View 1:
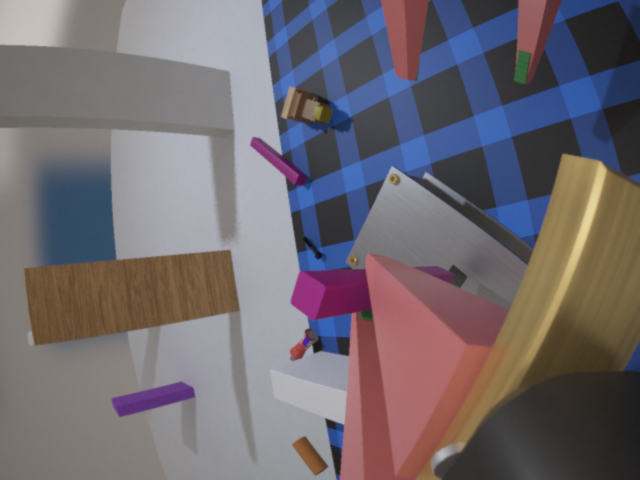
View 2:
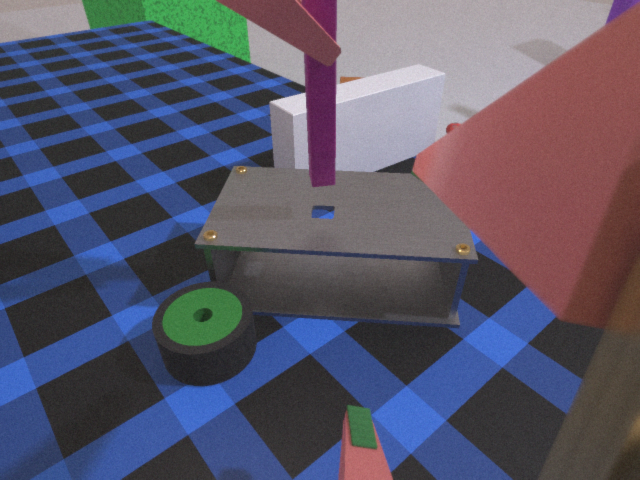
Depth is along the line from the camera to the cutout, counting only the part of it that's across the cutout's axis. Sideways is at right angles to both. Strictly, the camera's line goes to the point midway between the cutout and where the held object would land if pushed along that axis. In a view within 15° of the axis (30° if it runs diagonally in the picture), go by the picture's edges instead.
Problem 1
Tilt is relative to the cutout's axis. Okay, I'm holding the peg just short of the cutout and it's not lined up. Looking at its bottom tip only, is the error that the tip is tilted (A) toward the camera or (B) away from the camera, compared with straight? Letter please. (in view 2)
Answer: B

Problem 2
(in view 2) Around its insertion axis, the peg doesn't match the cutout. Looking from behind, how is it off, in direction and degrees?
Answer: Counter-clockwise by 14°

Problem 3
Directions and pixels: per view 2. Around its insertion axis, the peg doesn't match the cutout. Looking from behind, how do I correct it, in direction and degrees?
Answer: Clockwise by 14°

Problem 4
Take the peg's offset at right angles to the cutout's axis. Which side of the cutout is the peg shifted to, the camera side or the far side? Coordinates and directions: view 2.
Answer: The camera side, 3.1 mm.
